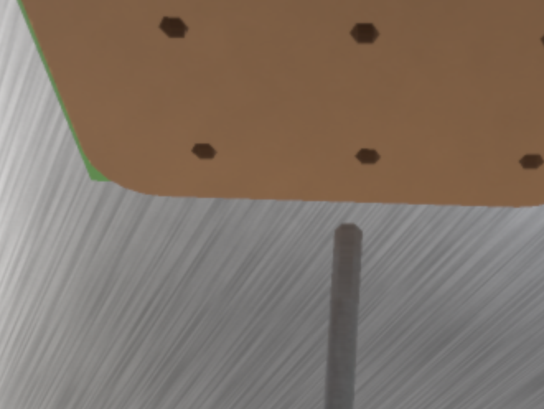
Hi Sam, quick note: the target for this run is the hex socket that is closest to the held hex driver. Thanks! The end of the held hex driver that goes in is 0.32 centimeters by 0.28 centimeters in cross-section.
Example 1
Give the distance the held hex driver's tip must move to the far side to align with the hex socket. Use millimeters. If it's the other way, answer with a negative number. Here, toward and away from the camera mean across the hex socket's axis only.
-1.9
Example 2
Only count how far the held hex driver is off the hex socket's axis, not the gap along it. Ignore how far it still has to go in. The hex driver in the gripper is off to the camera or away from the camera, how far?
Away from the camera, 1.9 mm.
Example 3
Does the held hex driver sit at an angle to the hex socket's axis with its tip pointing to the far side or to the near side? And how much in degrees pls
0 degrees
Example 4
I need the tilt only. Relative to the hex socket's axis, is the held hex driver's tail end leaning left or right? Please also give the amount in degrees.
0 degrees
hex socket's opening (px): (364, 33)
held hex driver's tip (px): (348, 229)
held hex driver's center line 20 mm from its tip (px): (339, 386)
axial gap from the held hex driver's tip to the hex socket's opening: 27.5 mm
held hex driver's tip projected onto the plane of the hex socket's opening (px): (359, 45)
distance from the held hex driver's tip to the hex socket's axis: 2.0 mm
